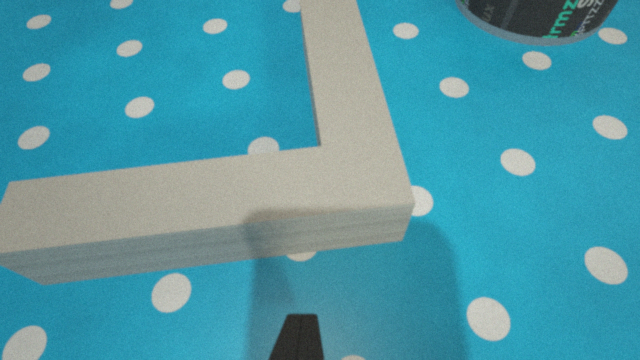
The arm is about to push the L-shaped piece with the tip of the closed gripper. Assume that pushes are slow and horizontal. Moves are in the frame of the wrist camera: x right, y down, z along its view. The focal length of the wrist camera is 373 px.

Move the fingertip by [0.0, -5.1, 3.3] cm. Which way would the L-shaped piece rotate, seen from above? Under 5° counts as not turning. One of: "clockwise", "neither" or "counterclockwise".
counterclockwise
